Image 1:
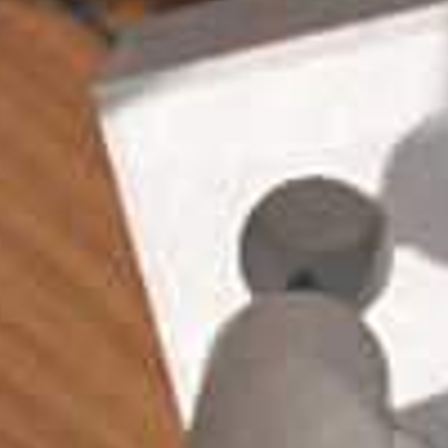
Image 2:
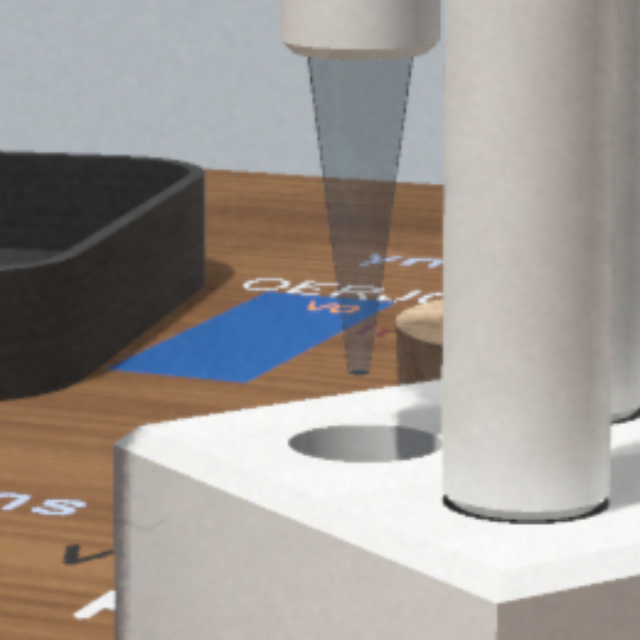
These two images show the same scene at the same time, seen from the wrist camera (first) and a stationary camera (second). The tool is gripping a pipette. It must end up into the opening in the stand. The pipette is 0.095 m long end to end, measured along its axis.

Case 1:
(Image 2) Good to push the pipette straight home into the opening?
Yes. It's lined up and straight, so push it straight in.
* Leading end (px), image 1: (304, 278)
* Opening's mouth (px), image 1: (315, 253)
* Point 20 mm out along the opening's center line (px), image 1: (311, 318)
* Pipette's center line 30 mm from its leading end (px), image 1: (295, 389)
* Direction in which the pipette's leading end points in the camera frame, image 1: [0.00, -0.36, 0.93]
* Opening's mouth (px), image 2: (365, 443)
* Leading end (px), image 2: (358, 372)
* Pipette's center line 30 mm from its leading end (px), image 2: (360, 23)
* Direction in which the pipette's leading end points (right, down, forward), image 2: [0.00, 0.99, 0.16]
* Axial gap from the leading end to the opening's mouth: 6 mm
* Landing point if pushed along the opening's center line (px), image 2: (358, 445)
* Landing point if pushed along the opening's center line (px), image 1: (306, 259)
